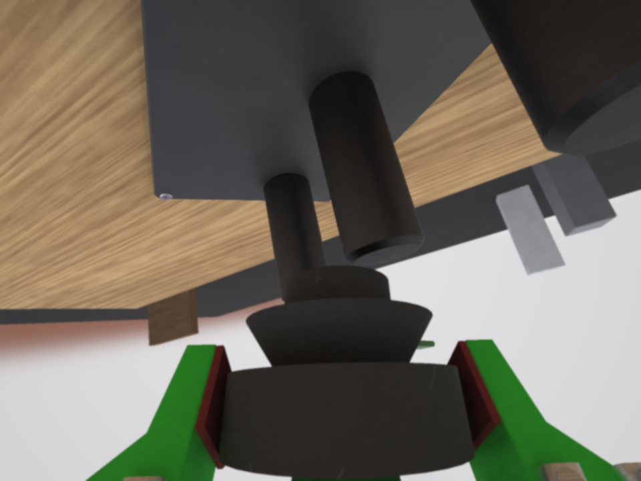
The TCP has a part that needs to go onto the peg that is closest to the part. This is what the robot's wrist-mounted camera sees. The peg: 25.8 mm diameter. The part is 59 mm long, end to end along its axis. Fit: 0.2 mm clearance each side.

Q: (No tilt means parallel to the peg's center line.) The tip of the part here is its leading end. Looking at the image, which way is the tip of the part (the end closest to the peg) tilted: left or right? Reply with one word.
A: right

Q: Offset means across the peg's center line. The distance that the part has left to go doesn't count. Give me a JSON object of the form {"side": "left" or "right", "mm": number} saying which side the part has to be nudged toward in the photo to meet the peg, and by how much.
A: {"side": "right", "mm": 16.9}

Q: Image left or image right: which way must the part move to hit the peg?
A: Image right

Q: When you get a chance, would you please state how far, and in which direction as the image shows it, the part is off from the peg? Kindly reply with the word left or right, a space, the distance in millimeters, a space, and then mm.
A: left 16.9 mm

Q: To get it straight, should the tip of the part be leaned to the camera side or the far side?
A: Lean it 10.2° to the camera side.

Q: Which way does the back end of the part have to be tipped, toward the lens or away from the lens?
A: Away from the lens

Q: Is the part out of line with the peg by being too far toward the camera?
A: Yes

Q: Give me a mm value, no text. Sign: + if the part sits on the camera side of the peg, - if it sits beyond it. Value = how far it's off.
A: 5.5

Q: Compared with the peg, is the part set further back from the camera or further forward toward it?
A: Further forward
